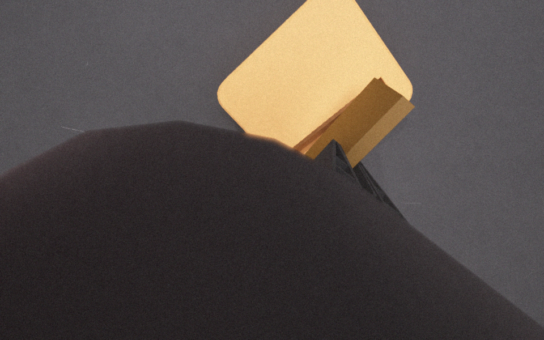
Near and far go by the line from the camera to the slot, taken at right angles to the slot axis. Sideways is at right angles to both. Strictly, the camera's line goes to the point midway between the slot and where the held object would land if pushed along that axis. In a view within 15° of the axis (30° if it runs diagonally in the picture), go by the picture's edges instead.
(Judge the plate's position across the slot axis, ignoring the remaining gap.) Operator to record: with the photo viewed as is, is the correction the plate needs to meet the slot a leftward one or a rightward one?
Rightward
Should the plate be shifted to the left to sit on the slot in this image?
No
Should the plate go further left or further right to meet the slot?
right
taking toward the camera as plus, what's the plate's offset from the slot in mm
+4 mm
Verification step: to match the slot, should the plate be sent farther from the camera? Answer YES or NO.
YES
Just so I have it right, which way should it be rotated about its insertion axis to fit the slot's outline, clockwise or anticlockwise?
Clockwise
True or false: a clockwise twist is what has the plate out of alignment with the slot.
False
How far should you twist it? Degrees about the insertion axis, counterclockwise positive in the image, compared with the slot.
-10
